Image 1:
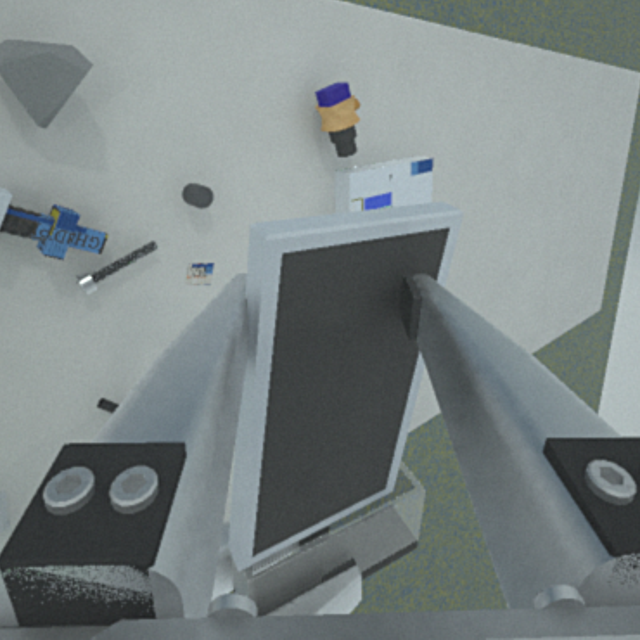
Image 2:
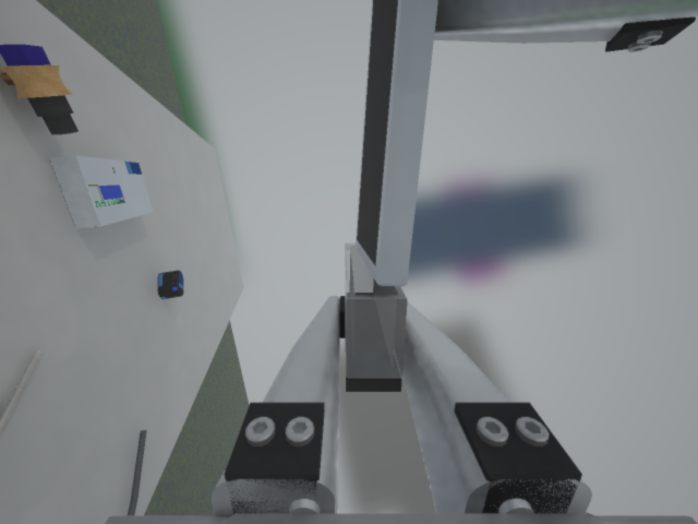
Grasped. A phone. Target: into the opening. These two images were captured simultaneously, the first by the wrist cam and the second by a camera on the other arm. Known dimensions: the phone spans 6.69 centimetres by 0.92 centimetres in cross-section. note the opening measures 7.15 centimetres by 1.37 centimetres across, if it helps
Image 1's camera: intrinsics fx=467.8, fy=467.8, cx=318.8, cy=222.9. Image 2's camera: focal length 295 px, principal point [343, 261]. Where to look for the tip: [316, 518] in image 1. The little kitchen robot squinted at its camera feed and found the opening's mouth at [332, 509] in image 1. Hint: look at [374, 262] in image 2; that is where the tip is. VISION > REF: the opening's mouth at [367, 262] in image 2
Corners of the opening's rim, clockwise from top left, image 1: [239, 535], [396, 461], [416, 486], [252, 569]
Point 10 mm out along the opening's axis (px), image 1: [333, 491]
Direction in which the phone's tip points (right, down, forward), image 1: [-0.12, 0.92, 0.38]
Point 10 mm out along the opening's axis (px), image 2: [367, 240]
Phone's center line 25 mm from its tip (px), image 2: [379, 200]
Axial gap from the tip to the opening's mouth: 2.6 mm
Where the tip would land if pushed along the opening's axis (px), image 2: [373, 268]
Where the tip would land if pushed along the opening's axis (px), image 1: [316, 523]

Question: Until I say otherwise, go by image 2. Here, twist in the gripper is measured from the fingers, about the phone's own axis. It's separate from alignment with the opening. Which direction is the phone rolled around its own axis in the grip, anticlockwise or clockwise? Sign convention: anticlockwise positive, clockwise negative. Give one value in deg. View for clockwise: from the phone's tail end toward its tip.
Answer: 29

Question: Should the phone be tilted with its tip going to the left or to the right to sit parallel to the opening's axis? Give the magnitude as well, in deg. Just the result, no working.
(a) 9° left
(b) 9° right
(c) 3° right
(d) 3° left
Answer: c

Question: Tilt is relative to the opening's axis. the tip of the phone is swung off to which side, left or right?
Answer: left

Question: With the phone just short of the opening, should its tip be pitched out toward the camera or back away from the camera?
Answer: Back away from the camera

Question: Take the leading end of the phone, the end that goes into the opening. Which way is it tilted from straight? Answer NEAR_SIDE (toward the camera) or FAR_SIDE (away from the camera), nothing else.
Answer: NEAR_SIDE

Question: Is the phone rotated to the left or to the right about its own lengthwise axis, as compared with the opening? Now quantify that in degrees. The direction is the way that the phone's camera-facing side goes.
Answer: 3° right

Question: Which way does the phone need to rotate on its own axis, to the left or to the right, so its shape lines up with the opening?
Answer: Left

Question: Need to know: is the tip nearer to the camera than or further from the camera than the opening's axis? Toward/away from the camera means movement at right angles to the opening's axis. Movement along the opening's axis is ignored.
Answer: Nearer

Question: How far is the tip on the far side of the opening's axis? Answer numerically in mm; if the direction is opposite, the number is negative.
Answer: -8.0
